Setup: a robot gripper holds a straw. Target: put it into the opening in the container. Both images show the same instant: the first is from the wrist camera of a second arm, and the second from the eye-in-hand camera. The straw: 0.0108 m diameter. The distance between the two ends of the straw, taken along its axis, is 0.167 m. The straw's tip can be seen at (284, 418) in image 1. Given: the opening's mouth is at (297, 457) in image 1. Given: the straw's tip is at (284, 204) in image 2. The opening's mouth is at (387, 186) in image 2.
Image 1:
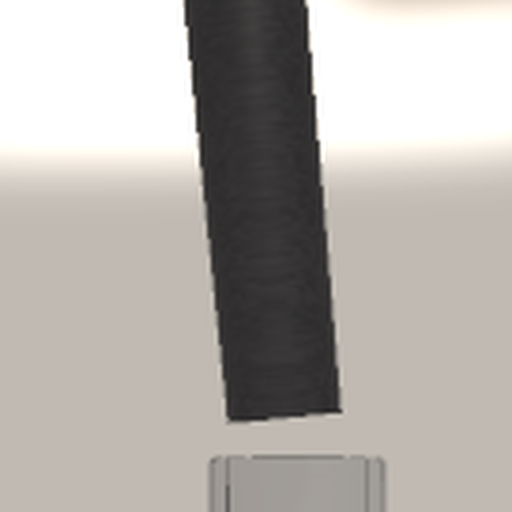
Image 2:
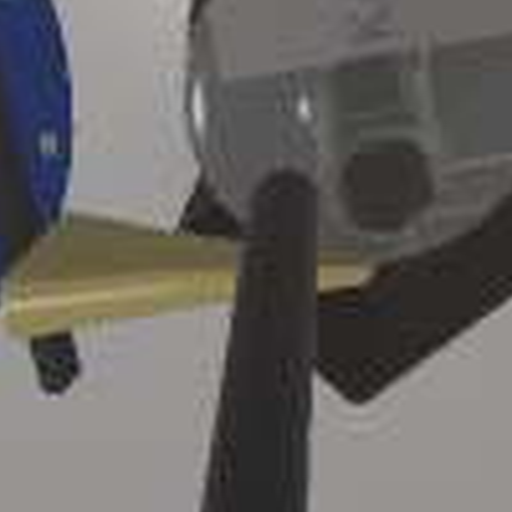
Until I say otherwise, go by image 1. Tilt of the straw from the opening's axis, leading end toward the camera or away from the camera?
away

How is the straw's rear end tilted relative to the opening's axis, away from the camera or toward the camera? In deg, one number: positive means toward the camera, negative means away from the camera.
3

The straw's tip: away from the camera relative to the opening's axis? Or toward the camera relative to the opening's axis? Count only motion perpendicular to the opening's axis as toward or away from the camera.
toward

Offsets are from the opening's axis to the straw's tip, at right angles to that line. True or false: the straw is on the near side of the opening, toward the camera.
True

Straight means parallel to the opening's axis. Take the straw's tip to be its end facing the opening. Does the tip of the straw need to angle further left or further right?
Further left

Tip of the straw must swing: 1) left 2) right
1
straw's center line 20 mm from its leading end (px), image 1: (263, 192)
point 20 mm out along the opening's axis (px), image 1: (297, 270)
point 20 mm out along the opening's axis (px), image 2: (400, 249)
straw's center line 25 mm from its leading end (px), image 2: (277, 271)
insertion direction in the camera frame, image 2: [0.03, -0.66, 0.75]
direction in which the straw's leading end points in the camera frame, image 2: [0.10, -0.59, 0.80]
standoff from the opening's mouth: 3.4 mm
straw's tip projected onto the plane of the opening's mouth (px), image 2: (283, 194)
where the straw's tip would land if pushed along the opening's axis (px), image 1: (284, 454)
